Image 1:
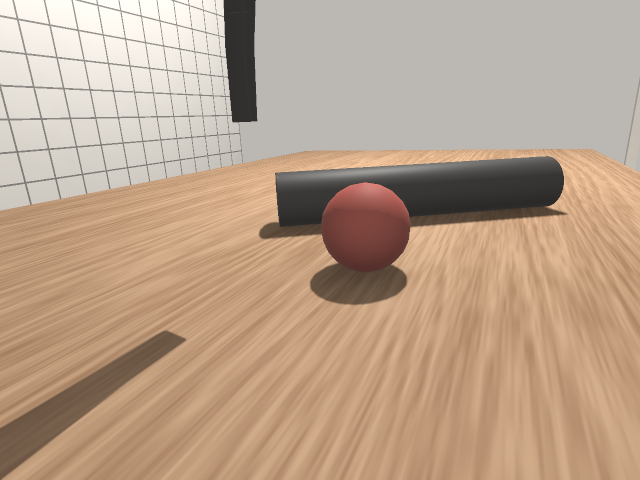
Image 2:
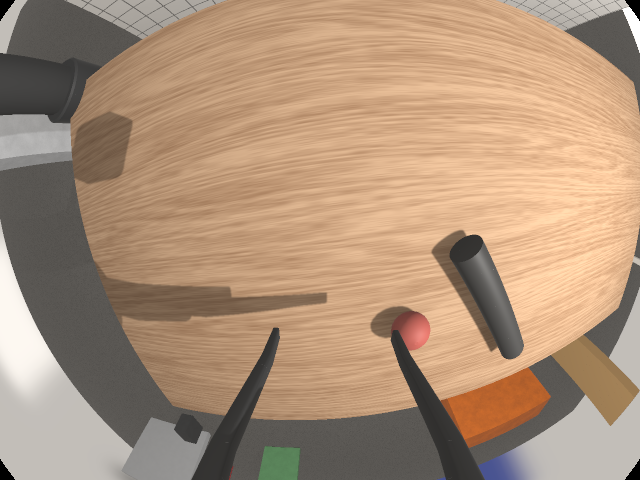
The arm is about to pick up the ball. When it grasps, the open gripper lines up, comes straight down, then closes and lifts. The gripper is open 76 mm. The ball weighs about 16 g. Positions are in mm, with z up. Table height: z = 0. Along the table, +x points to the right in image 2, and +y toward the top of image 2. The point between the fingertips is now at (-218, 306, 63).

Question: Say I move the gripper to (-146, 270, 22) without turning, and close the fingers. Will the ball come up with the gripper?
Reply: Yes.
